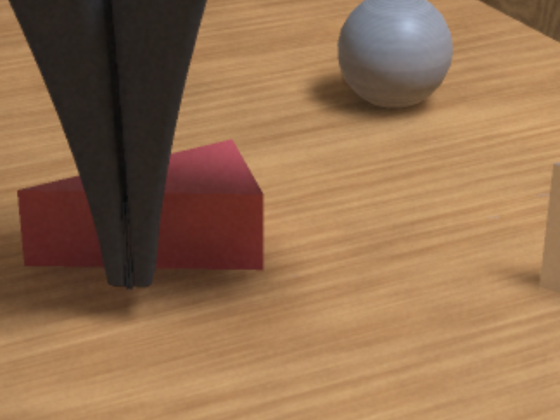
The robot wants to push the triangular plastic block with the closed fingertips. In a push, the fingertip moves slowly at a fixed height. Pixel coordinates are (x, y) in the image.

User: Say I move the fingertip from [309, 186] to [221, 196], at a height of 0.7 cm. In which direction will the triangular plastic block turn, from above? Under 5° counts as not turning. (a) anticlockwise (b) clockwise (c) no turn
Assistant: a
